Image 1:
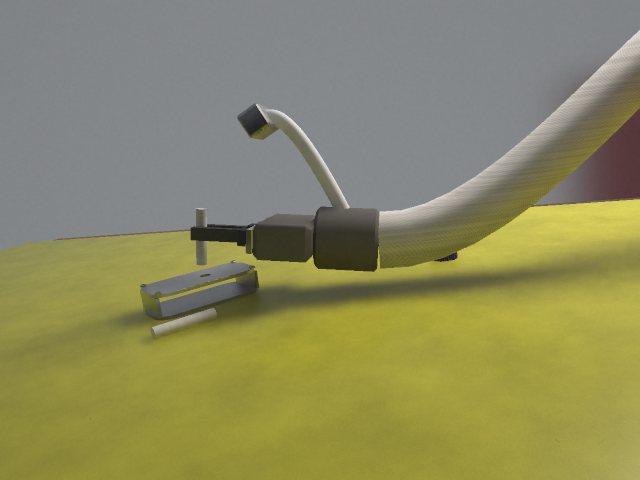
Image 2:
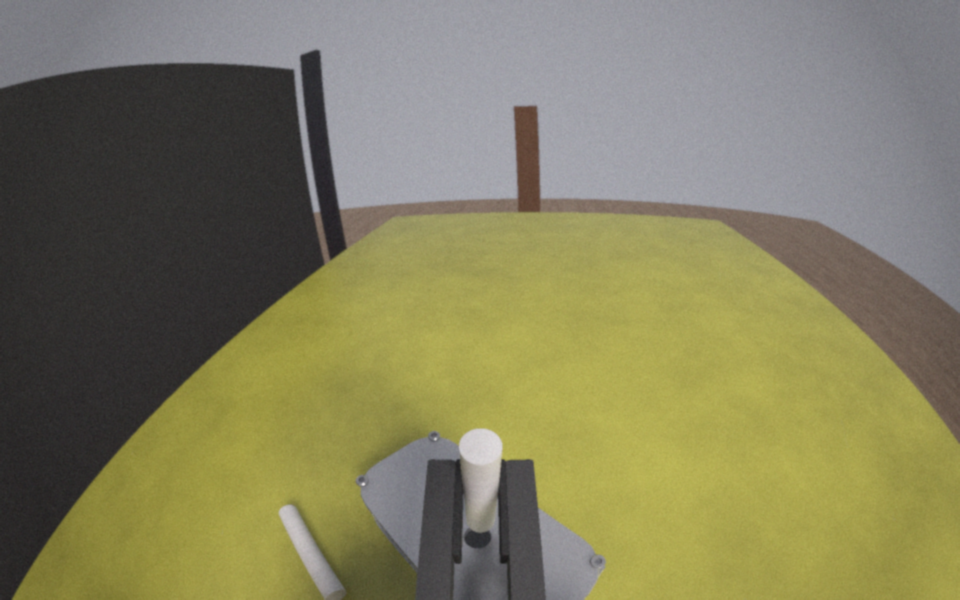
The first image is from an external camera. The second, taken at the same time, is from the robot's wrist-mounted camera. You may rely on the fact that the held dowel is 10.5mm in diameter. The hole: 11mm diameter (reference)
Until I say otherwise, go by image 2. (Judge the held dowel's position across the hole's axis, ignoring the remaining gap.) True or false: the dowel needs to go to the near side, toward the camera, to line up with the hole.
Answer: True
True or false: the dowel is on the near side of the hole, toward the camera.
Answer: False
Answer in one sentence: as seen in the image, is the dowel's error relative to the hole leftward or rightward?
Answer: Its error is rightward.
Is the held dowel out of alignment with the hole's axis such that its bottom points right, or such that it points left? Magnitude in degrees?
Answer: 2.5° left
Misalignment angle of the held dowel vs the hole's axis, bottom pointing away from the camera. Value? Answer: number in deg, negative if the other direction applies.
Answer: 8.6
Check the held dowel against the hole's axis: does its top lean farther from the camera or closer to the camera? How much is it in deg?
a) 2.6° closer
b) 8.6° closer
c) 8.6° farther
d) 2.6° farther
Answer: b
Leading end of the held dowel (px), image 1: (201, 264)
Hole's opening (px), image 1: (205, 275)
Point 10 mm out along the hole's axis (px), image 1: (203, 265)
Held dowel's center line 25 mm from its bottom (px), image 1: (201, 239)
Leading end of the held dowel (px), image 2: (480, 519)
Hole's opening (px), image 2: (477, 536)
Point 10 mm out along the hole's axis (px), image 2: (475, 526)
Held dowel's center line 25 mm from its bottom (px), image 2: (480, 494)
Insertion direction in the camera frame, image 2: [0.06, 0.89, 0.46]
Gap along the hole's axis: 11.2 mm
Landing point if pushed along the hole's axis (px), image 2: (482, 531)
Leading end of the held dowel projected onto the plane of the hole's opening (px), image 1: (203, 275)
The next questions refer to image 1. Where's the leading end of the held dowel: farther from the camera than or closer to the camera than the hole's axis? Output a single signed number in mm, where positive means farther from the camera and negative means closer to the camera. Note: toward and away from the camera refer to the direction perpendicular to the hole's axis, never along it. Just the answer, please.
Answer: 2.6
